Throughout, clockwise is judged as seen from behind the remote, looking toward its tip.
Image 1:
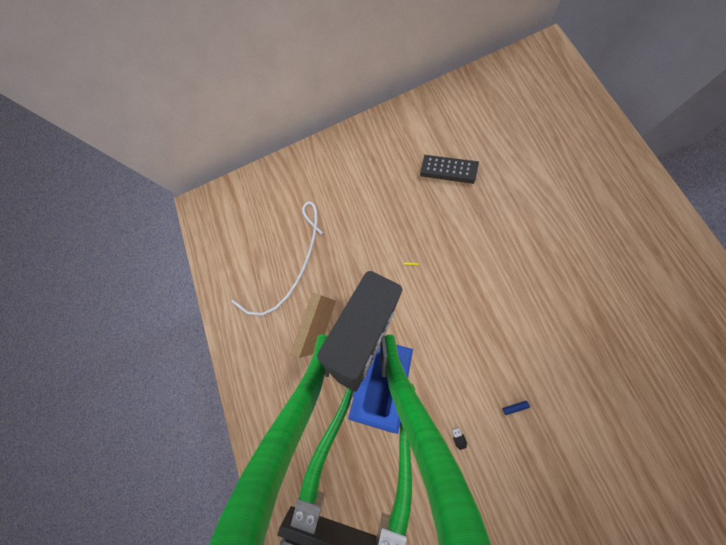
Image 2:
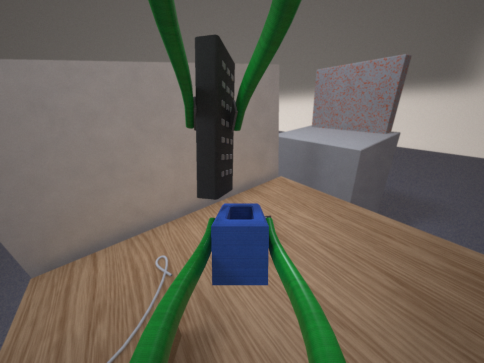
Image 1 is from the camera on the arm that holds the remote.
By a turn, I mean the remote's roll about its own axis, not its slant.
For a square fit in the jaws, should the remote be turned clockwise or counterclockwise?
Counterclockwise
